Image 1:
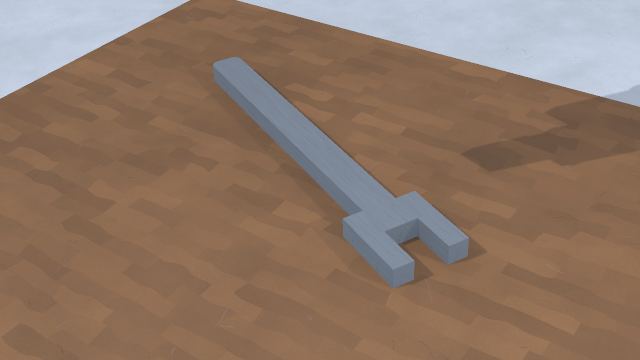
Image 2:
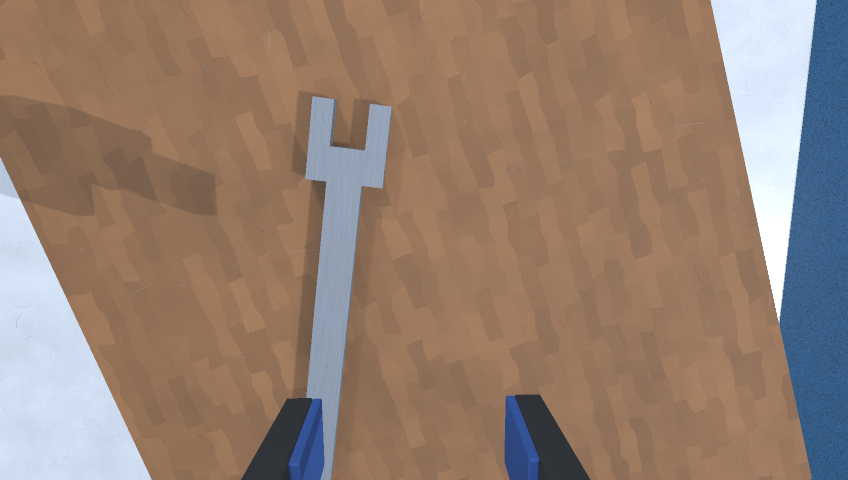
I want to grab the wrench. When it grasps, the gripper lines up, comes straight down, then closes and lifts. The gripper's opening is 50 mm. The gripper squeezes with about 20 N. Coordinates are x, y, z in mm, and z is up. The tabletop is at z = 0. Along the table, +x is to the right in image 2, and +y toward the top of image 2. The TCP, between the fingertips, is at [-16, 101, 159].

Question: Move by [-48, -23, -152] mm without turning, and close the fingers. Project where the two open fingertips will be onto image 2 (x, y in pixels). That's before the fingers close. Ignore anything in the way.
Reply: [280, 325] and [371, 324]

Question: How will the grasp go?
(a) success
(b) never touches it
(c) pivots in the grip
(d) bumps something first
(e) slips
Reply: a
